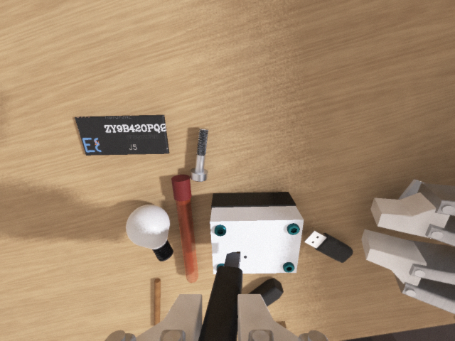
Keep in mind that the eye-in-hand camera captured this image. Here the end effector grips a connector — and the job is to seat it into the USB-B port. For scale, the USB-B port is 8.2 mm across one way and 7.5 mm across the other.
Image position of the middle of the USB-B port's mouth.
[234, 257]

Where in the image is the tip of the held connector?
[233, 258]

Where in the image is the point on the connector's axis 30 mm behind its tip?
[223, 313]

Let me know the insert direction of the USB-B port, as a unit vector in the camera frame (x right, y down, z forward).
[0.00, -0.37, 0.93]

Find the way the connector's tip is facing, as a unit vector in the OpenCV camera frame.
[0.16, -0.33, 0.93]

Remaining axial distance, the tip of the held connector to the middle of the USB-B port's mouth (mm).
9.5 mm

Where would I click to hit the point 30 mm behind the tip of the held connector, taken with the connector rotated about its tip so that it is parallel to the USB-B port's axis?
[235, 316]

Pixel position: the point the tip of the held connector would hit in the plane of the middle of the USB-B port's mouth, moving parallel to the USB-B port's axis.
[232, 245]

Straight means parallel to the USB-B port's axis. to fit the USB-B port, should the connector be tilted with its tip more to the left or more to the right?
left

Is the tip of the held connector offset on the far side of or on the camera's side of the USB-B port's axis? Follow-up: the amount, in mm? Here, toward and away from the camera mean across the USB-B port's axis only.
Camera's side, 8.7 mm

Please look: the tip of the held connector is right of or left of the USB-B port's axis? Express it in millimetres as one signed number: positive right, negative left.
-0.7

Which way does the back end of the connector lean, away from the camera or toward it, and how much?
Toward the camera, 3 degrees.

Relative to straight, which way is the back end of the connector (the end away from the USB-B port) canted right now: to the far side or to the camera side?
Camera side
